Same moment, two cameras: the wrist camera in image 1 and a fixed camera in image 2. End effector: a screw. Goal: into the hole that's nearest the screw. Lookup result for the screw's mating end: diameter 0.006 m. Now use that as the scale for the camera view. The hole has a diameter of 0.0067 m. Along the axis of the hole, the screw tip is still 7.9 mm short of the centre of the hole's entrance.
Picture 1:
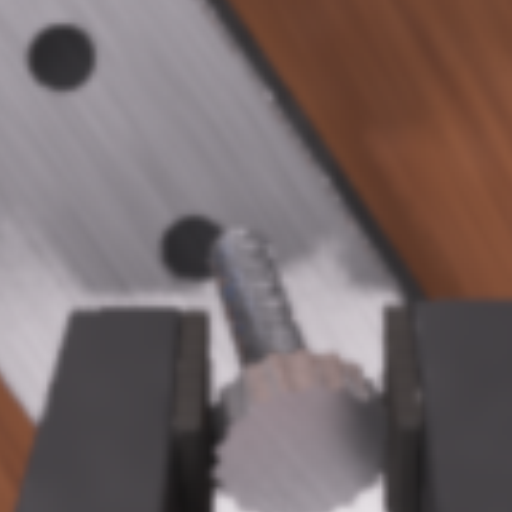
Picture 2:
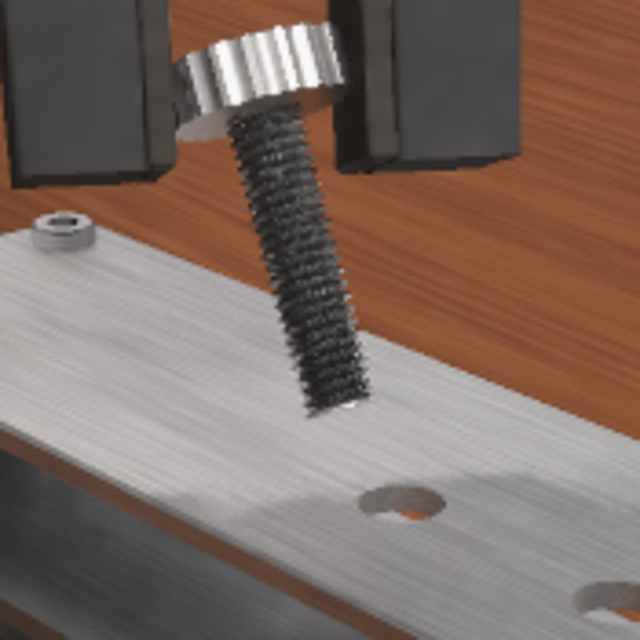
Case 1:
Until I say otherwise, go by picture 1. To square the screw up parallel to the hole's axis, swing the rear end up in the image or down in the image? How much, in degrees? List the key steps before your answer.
Tip at (240, 255)
20 mm back along its center line: (285, 395)
If it were straight, that would be at (233, 289)
The difference has a component of 111.8 px down in the image
At about 12.32 px/mm, that's 111.8 / 12.32 = 9.1 mm
Its rear end leans asin(9.1 / 20) = 27° that way, so its tip points up in the image
=> 27° up
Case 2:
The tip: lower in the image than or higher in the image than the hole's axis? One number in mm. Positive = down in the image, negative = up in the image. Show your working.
Tip at (240, 255), hole at (194, 250)
Gap along the axis ≈ 7.9 mm
Pushed straight in, it lands at (242, 244)
Its miss has a component of 6.2 px up in the image
Scale that way ≈ 10.41 px/mm
Offset = 6.2 / 10.41 = 0.6 mm
=> -0.6
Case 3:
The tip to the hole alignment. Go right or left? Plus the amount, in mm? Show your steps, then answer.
Tip at (240, 255), hole at (194, 250)
Gap along the axis ≈ 7.9 mm
Pushed straight in, it lands at (242, 244)
Its miss has a component of 48.3 px right
Scale that way ≈ 10.51 px/mm
Offset = 48.3 / 10.51 = 4.6 mm
=> 4.6 mm left
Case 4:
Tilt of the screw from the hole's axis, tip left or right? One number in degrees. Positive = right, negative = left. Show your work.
Tip at (240, 255)
20 mm back along its center line: (285, 395)
If it were straight, that would be at (233, 289)
The difference has a component of 51.2 px right
At about 12.54 px/mm, that's 51.2 / 12.54 = 4.1 mm
Its rear end leans asin(4.1 / 20) = 12° that way, so its tip points left
=> -12
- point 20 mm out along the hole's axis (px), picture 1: (181, 281)
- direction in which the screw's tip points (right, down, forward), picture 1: [-0.18, -0.66, 0.73]
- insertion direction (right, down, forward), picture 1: [0.03, -0.25, 0.97]
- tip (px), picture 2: (342, 412)
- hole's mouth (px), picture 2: (401, 503)
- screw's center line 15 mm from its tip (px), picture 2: (290, 217)
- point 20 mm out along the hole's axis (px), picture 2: (405, 252)
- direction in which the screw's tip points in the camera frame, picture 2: [0.26, 0.97, -0.05]
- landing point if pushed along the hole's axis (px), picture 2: (341, 509)
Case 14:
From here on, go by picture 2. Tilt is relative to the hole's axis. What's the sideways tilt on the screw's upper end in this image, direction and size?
Left, 16°
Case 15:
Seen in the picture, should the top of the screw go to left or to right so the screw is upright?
right
